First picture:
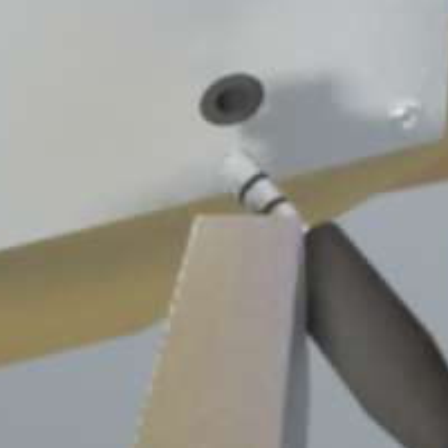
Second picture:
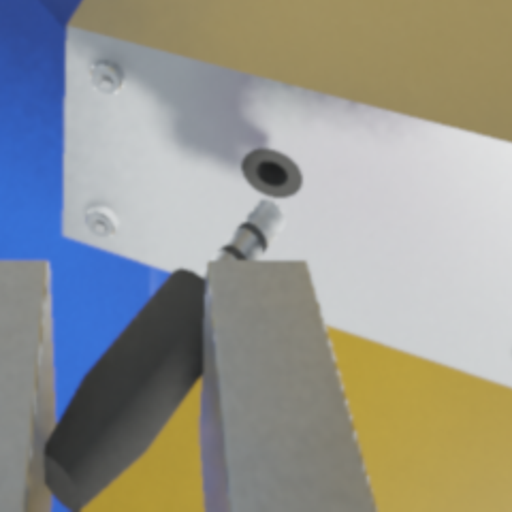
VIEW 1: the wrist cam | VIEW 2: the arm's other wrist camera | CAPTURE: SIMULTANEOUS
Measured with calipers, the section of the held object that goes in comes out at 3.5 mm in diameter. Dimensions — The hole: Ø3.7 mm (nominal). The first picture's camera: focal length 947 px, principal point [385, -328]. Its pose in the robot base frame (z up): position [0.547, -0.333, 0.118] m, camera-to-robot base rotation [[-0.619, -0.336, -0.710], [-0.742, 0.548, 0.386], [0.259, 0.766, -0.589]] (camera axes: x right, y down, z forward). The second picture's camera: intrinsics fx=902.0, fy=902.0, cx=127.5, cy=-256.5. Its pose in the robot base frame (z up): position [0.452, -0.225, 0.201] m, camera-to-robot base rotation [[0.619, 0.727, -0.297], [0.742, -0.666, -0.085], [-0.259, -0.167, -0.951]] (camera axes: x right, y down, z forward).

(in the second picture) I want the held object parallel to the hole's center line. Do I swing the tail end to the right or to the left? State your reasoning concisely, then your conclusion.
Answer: Tip at [273, 210]
30 mm back along its center line: [92, 440]
If it were straight, that would be at [206, 510]
The difference has a component of 130.5 px to the left
At about 12.58 px/mm, that's 130.5 / 12.58 = 10.4 mm
Its tail end leans asin(10.4 / 30) = 20° that way, so its tip points to the right
So: right
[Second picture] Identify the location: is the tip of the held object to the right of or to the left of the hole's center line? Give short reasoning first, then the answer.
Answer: Tip at [273, 210], hole at [271, 173]
Gap along the axis ≈ 6.5 mm
Pushed straight in, it lands at [283, 165]
Its miss has a component of 10.1 px to the right
Scale that way ≈ 8.97 px/mm
Offset = 10.1 / 8.97 = 1.1 mm
So: right
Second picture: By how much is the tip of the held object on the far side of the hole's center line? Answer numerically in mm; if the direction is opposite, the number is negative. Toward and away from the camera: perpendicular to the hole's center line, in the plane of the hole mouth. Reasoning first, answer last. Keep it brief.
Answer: The second picture: tip at [273, 210], hole at [271, 173]
The first picture: tip at [232, 160], hole at [232, 99]
Let g be the gap along the axis, d the offset away from the second picture's camera, and s the offset to the right in the second picture
s ≈ 1.1 mm
In the second picture it looks 3.5 mm out along the axis: 0.72 g + 0.69 d = 3.5
In the first picture it looks 5.6 mm out along the axis: 0.71 g - 0.68 d - 0.16 s = 5.6
Solving: g = 6.5 mm, d = -1.7 mm
So: -1.7
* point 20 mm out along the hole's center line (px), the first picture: [272, 262]
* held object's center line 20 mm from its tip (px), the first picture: [348, 308]
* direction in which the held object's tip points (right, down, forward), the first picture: [-0.63, -0.28, 0.72]
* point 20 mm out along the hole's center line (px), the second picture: [234, 330]
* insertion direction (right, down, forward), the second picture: [0.32, -0.34, 0.88]
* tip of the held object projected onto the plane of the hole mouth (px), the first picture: [221, 113]
